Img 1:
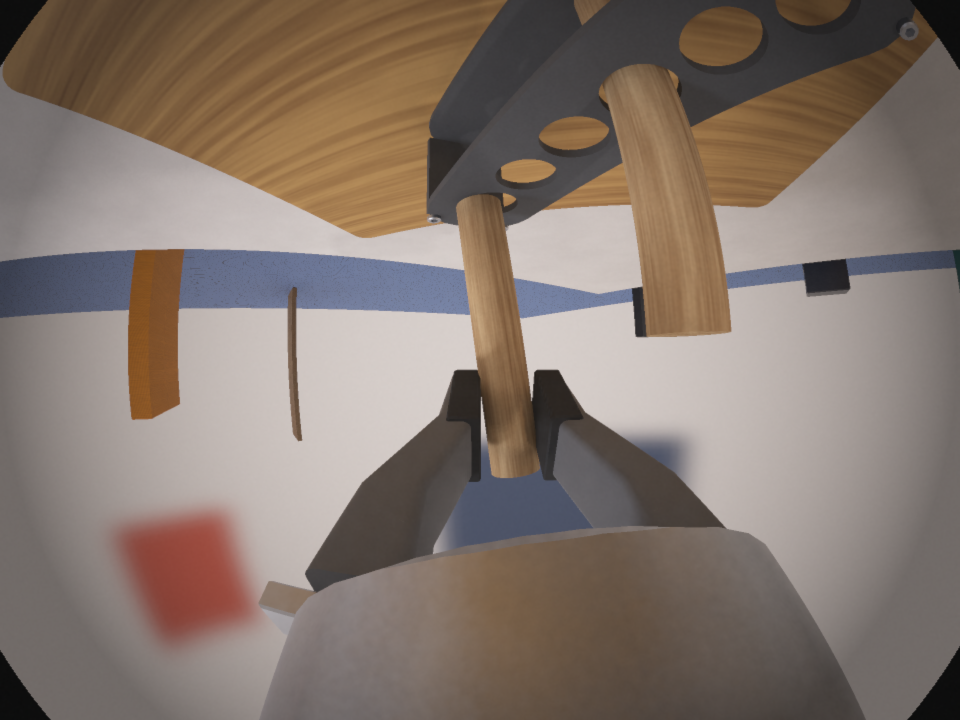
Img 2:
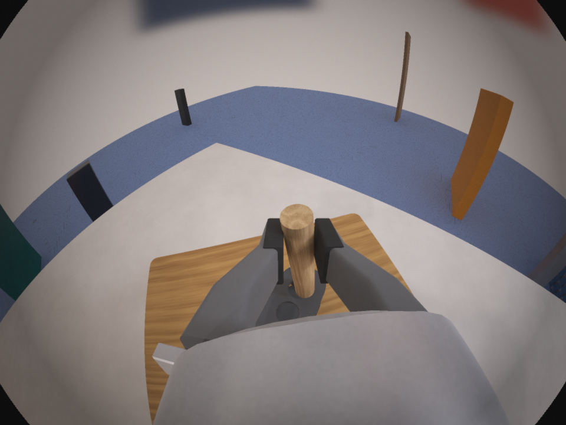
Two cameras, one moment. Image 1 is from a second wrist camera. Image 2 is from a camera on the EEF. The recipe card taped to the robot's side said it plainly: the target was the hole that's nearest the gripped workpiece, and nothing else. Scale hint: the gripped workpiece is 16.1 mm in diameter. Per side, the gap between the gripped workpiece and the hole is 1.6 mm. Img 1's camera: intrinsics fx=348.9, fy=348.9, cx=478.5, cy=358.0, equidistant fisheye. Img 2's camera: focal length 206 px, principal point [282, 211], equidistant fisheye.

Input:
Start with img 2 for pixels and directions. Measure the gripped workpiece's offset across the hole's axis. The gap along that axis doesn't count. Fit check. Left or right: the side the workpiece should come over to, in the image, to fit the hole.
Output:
Left

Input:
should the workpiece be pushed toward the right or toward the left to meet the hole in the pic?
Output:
toward the left

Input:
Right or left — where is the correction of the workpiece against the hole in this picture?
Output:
Left

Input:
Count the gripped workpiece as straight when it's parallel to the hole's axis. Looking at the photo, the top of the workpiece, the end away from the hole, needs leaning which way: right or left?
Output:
right

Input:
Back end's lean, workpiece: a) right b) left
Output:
b

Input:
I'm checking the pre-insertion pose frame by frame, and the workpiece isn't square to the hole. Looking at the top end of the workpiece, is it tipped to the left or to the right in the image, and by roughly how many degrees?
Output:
To the left, about 5°

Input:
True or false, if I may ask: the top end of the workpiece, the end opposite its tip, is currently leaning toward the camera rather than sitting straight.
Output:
True
